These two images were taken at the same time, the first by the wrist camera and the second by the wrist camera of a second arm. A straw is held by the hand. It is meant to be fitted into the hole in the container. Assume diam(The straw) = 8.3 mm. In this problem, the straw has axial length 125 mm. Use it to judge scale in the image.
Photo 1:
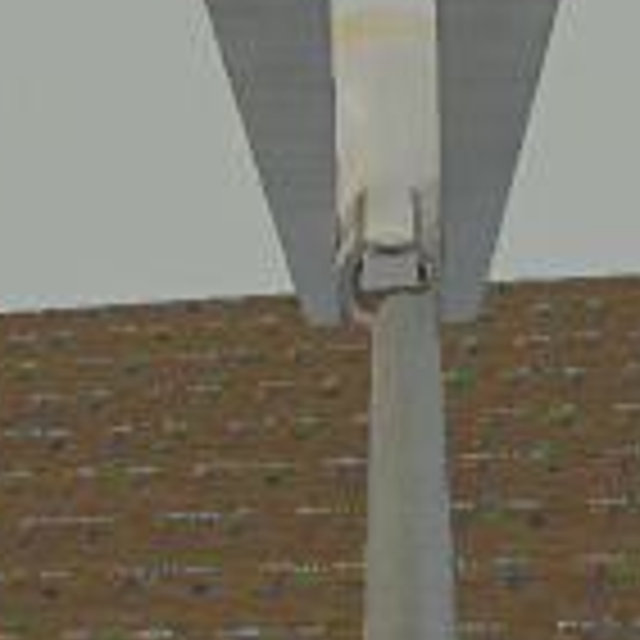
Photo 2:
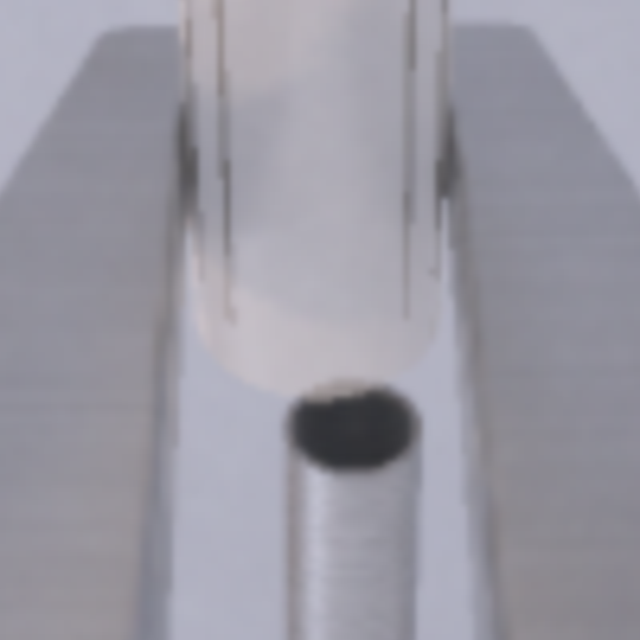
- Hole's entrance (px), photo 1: (389, 284)
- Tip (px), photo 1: (405, 323)
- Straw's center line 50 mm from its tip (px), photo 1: (407, 475)
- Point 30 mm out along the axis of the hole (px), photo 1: (390, 375)
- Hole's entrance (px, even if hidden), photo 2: (318, 305)
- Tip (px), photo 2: (352, 426)
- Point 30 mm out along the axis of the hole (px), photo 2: (321, 623)
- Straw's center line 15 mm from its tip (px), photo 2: (351, 592)
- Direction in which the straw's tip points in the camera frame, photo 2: [-0.02, -0.82, -0.57]
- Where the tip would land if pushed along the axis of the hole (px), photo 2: (353, 294)
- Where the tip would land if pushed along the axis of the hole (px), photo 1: (404, 290)
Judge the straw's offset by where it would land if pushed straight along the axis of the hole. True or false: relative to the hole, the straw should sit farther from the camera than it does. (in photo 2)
False
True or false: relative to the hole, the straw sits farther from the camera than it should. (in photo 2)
True
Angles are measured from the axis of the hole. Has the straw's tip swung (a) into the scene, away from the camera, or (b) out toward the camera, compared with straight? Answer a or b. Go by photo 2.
a
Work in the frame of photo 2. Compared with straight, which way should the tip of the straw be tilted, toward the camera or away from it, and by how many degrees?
Toward the camera, 4°
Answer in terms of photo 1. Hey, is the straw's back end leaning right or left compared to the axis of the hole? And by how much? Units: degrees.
0°
